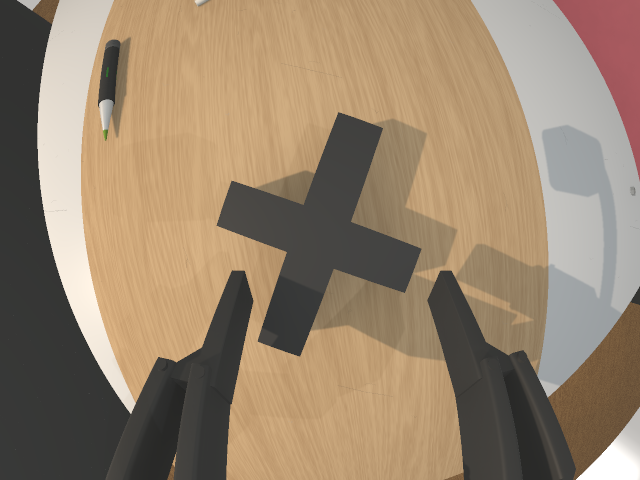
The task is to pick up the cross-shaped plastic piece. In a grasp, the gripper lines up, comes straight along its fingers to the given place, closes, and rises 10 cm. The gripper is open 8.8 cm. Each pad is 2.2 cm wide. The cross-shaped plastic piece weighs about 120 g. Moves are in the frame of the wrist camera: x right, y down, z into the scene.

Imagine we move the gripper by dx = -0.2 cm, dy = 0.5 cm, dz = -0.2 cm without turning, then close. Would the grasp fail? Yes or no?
No

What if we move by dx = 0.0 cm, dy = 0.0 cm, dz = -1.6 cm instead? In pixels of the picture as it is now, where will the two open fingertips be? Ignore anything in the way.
(239, 293) and (448, 292)

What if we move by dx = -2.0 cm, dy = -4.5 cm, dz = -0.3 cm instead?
(209, 190) and (397, 190)
